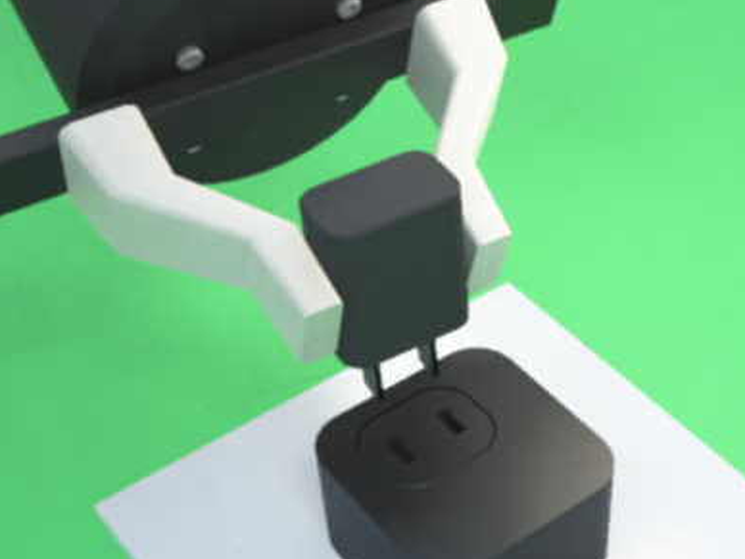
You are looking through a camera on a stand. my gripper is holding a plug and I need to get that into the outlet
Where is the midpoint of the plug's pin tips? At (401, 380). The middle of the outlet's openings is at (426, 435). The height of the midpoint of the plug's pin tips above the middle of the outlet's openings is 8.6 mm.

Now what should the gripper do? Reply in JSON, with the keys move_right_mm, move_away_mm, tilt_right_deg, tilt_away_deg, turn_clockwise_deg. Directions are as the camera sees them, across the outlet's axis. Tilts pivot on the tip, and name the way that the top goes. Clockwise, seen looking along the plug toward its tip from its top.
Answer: {"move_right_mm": 4.1, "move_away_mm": -8.0, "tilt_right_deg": 1, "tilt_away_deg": -2, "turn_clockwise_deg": -7}

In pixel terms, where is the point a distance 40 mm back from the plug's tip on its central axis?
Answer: (383, 224)

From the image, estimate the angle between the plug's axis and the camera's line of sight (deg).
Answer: 46 degrees

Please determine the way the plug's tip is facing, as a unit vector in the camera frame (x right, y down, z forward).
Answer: [0.05, 0.71, 0.70]

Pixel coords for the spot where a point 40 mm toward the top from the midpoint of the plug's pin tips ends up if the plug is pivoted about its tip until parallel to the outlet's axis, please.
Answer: (389, 227)

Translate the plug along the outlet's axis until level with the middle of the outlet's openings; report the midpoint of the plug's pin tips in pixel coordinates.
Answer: (404, 409)
